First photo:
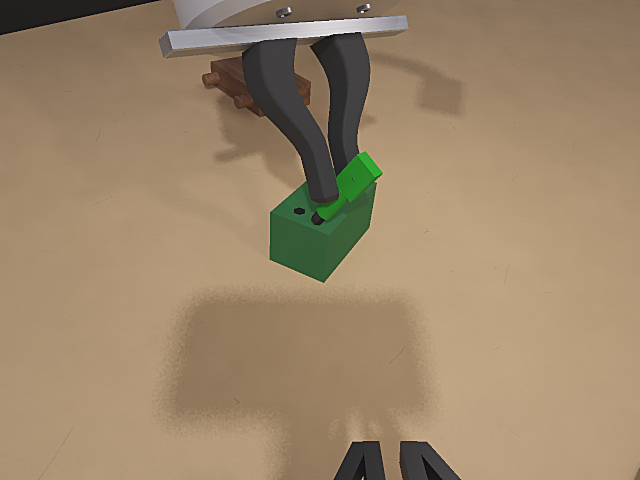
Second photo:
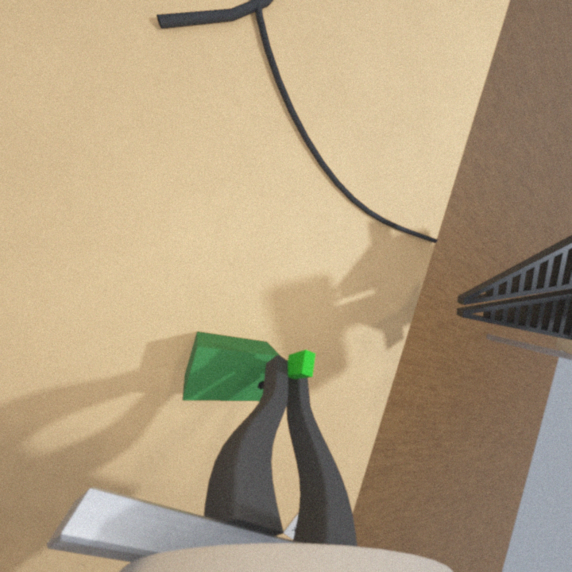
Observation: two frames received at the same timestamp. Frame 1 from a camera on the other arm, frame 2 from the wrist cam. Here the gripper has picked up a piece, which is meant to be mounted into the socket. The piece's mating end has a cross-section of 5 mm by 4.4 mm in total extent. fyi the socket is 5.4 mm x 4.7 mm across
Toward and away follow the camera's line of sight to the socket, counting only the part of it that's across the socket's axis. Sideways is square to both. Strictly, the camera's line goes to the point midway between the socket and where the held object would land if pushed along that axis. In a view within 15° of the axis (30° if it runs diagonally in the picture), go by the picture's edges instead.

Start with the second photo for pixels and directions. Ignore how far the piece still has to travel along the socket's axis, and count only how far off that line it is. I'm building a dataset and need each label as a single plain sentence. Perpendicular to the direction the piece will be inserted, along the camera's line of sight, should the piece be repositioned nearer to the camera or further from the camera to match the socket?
It should be repositioned further from the camera.

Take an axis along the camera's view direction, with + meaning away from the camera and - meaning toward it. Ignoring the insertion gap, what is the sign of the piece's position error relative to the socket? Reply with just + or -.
-

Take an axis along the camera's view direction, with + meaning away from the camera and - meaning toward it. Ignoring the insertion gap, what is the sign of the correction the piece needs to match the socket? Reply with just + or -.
+

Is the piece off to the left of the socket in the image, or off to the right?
It's off to the right.

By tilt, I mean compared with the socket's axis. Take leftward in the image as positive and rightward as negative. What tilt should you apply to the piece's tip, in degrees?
-21°

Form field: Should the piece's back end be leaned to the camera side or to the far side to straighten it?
The back end should be leaned 23° to the far side.

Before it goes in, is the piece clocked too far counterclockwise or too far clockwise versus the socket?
clockwise

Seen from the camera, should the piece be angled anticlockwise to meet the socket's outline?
Yes
